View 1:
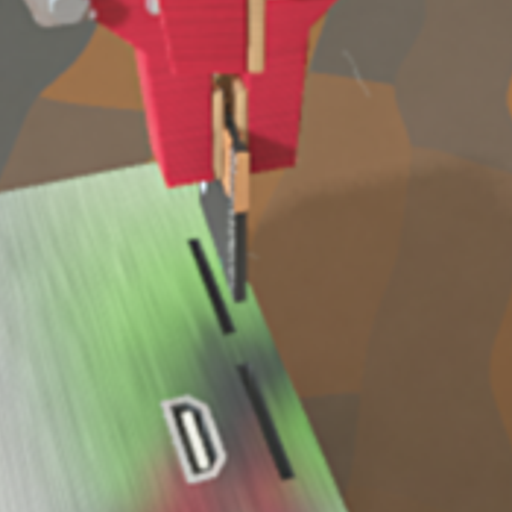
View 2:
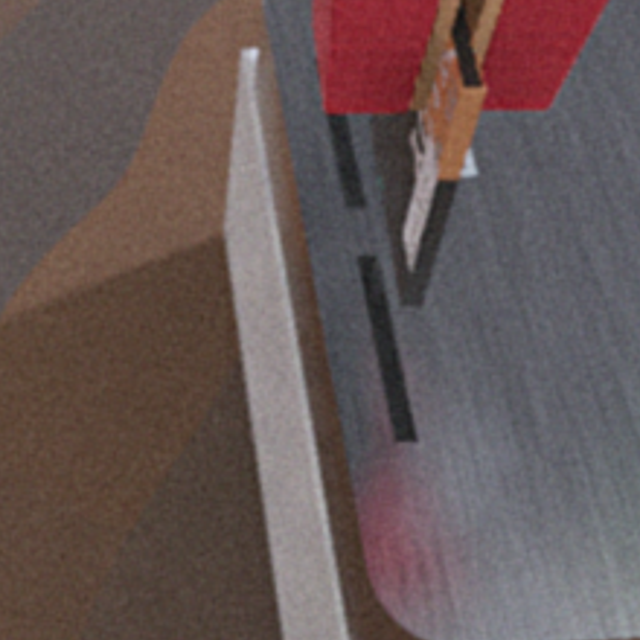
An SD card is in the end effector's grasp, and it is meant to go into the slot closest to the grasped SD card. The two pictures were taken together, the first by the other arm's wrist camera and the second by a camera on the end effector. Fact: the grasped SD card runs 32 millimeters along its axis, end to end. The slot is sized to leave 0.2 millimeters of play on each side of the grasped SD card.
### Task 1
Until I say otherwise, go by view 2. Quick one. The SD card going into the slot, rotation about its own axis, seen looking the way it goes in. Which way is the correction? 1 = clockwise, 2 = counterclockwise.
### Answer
2
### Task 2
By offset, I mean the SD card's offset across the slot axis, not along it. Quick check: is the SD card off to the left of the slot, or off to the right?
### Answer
It's off to the left.
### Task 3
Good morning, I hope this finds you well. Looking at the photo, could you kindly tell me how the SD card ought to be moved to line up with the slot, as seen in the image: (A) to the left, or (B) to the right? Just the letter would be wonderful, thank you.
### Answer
B
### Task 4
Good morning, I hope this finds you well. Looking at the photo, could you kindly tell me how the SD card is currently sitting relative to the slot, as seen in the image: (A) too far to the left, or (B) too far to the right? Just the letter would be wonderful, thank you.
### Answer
A
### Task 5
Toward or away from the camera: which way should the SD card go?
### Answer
Toward the camera
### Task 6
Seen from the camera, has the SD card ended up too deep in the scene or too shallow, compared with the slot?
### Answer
Too deep
